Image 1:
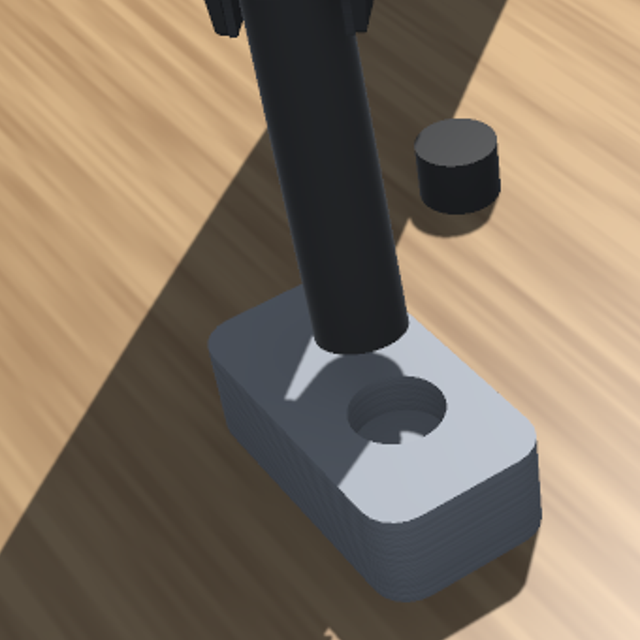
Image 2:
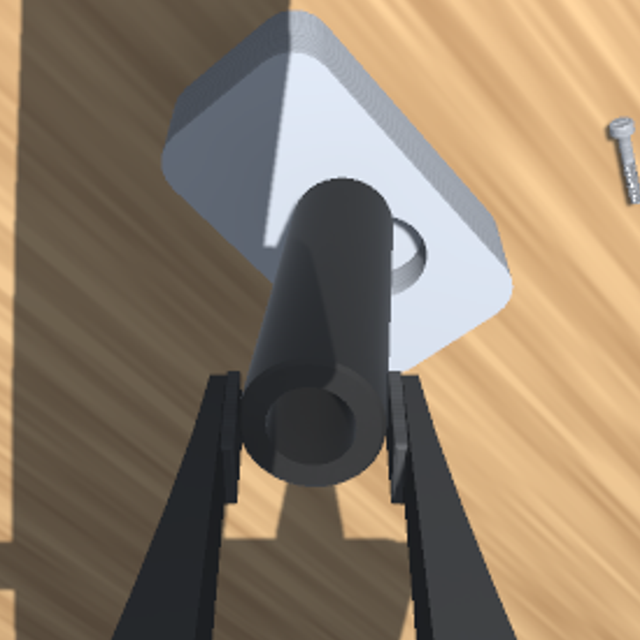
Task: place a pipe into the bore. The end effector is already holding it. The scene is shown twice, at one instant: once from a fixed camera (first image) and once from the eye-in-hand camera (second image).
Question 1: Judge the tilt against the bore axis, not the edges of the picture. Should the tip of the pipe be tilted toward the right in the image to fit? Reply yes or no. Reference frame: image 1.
no
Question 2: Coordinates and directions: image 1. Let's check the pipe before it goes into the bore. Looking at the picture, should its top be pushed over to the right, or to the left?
Right
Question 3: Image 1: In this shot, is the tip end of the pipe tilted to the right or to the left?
It's tilted to the right.
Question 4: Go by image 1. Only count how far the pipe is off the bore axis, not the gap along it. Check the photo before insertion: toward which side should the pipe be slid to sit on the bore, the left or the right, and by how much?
The right, 5 mm
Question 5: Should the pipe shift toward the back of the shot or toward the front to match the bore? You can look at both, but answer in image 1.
Toward the front
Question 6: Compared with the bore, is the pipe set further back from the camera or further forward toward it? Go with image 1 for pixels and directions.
Further back
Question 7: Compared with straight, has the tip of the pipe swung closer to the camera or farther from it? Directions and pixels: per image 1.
closer
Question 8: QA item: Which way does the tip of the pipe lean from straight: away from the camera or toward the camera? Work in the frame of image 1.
The tip leans 11° toward the camera.
